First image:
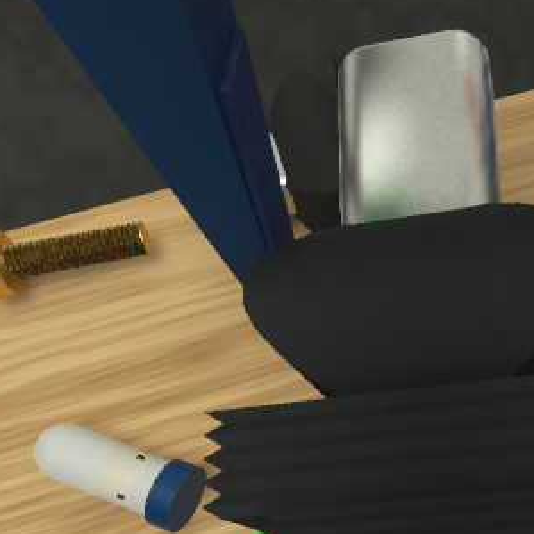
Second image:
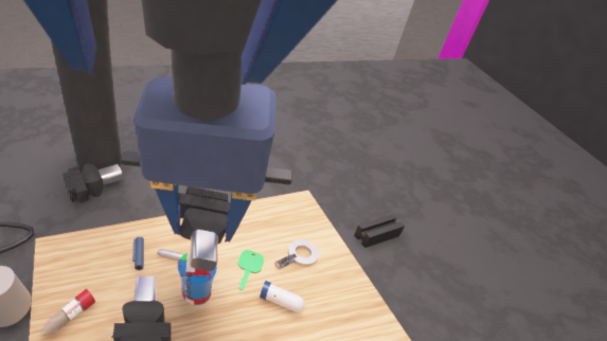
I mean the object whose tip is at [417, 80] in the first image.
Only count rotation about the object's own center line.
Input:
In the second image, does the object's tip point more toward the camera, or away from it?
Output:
toward
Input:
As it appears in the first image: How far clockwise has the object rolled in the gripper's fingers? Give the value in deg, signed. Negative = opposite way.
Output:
-12
